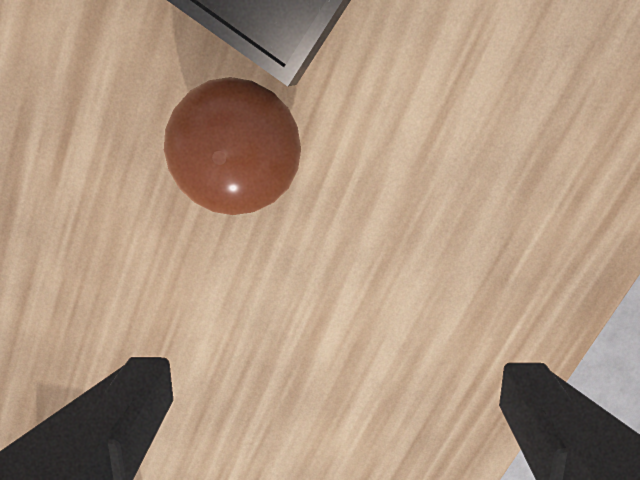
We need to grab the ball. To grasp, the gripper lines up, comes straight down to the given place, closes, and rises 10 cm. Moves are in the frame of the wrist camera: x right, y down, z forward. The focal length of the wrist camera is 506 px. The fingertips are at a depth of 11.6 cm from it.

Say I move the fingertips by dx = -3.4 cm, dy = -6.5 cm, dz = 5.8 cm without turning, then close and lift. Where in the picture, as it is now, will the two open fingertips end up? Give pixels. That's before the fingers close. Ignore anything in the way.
(122, 143) and (340, 143)

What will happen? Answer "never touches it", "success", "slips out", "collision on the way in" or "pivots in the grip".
success

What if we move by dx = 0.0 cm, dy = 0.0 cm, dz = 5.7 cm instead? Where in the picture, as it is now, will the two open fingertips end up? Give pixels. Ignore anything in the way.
(220, 333) and (440, 336)

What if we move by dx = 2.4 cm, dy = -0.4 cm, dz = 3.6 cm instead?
(285, 334) and (537, 337)

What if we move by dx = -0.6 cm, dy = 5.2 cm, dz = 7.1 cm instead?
(210, 467) and (414, 472)

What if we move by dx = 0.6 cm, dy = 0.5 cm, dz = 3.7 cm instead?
(227, 360) and (475, 364)

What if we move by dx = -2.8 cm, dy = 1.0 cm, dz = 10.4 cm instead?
(176, 337) and (348, 339)

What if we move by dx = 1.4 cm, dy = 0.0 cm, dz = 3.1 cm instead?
(252, 350) and (511, 354)

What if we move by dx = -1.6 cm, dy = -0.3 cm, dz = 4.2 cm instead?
(159, 333) and (398, 336)
